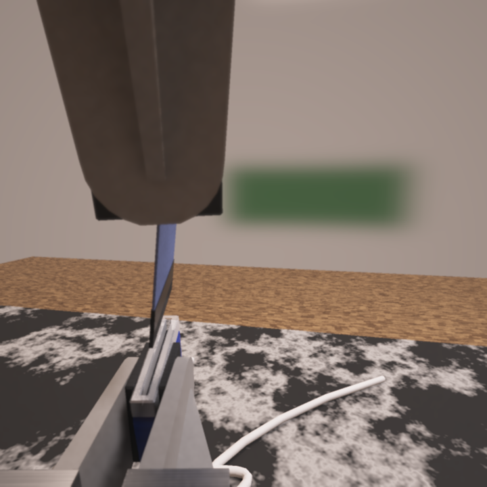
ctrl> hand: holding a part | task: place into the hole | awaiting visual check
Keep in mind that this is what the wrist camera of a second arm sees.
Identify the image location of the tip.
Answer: [162, 313]
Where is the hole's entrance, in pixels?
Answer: [158, 350]
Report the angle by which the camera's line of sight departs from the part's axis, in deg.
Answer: 58°
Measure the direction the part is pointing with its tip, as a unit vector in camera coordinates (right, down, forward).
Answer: [-0.14, 0.93, 0.34]
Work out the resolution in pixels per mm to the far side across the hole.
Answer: 2.3
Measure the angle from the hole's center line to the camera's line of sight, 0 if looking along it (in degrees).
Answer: 50°
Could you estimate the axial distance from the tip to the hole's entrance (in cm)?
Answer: 1.16 cm
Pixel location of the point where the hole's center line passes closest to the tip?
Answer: [154, 316]
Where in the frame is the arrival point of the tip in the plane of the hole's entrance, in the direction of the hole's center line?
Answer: [165, 347]
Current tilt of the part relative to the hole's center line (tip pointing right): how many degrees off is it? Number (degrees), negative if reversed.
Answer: -8
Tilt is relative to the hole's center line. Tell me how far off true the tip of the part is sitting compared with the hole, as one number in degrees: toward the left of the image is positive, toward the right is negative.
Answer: 8°
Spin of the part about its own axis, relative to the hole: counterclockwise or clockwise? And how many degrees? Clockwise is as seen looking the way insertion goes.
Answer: Counterclockwise, 2°
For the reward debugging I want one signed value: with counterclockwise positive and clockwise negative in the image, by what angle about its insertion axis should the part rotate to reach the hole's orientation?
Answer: -2°
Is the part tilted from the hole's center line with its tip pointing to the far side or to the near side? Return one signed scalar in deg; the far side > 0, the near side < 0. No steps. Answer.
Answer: -1
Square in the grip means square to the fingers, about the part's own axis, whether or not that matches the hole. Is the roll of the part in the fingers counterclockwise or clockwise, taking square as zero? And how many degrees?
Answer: Clockwise, 8°
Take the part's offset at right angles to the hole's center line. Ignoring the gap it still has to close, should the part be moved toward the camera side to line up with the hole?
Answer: Yes
